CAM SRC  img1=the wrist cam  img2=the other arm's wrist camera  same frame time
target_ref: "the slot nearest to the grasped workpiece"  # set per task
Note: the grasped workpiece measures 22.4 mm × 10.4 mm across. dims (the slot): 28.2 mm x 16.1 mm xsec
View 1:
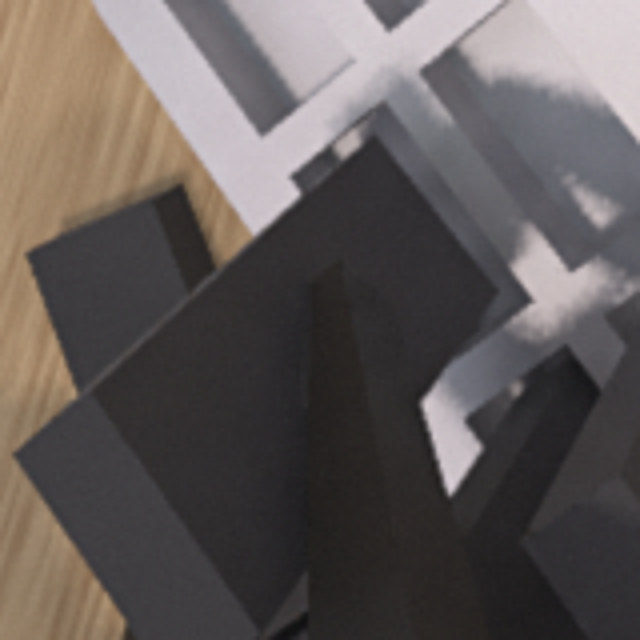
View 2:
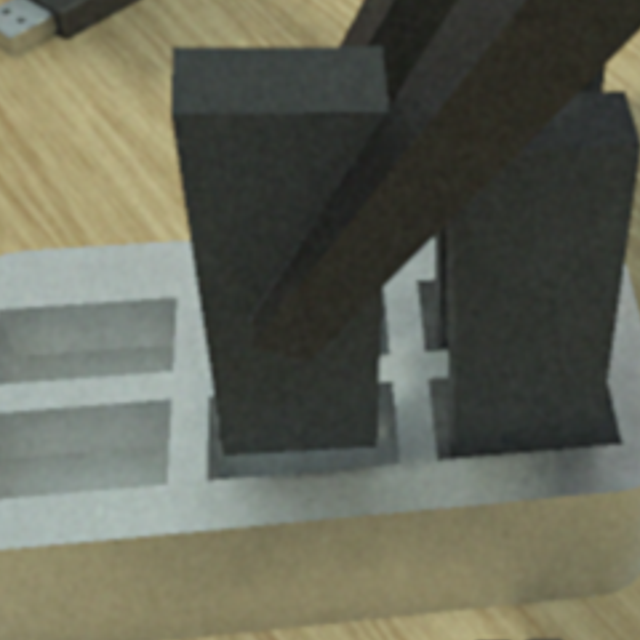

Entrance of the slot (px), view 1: [407, 236]
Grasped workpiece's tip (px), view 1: [405, 235]
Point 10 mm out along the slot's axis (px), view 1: [381, 260]
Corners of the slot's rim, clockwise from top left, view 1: [288, 176], [383, 98], [535, 301], [432, 378]
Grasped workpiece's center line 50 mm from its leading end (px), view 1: [224, 438]
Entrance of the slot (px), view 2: [303, 429]
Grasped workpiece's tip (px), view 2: [299, 422]
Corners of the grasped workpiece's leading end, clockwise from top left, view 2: [222, 397], [372, 389], [377, 447], [223, 456]
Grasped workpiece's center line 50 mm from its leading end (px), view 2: [286, 191]
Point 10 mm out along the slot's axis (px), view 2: [296, 387]
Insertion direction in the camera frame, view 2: [-0.05, 0.65, 0.76]
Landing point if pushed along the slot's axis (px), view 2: [300, 427]
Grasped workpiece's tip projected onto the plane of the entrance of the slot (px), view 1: [408, 232]
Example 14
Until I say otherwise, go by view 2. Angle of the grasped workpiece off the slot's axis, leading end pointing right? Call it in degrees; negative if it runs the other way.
-3
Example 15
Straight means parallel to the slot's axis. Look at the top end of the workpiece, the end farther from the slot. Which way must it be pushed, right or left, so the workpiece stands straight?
Left
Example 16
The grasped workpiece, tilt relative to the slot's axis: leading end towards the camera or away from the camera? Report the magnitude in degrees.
Away, 6°
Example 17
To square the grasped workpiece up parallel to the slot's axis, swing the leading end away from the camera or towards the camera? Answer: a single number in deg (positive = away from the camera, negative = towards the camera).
-6
